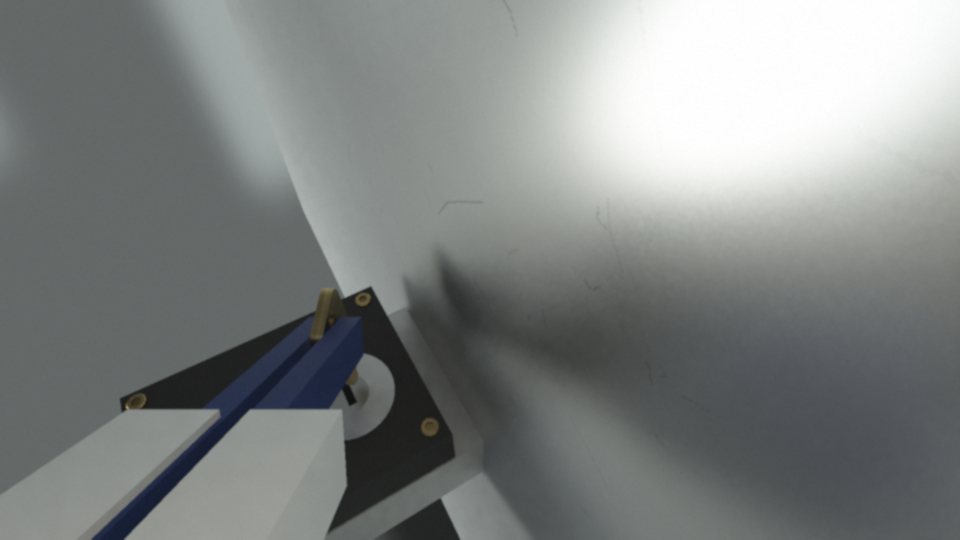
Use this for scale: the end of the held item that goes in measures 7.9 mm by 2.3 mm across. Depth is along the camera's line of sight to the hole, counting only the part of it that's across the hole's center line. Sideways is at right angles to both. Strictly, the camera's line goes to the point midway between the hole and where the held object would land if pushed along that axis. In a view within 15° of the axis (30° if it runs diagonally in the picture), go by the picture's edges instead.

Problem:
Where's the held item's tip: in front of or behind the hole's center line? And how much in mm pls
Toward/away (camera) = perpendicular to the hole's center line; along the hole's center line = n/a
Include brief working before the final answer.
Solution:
Leading end at [354, 377], hole at [348, 394]
Gap along the axis ≈ 5.6 mm
Pushed straight in, it lands at [358, 384]
Its miss has a component of 4.0 px away from the viewer
Scale that way ≈ 2.59 px/mm
Offset = 4.0 / 2.59 = 1.5 mm
=> 1.5 mm behind
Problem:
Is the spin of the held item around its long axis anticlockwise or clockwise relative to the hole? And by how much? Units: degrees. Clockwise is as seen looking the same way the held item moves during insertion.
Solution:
30° clockwise
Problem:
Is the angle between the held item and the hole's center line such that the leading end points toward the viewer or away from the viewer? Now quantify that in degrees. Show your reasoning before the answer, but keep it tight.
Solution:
If it were straight, the held item would be seen about 28° from end-on
It's seen about 28° from end-on
Its tail end leans 28 - 28 = 0°
=> 0°
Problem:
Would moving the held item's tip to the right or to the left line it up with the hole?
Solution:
left
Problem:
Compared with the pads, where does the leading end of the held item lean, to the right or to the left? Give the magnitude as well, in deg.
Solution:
0°
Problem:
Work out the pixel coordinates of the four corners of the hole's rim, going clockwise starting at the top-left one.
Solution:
[340, 386], [348, 382], [357, 402], [349, 406]
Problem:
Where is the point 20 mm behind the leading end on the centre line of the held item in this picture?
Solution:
[341, 350]
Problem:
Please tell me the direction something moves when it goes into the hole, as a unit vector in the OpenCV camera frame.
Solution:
[0.00, 0.60, 0.80]
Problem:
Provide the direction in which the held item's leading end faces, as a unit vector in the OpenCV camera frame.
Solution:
[0.00, 0.60, 0.80]
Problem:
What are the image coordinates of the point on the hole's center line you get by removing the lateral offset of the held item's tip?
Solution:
[345, 387]
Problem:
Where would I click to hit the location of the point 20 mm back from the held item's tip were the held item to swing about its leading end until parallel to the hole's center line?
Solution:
[341, 350]
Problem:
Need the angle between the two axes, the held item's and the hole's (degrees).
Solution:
0
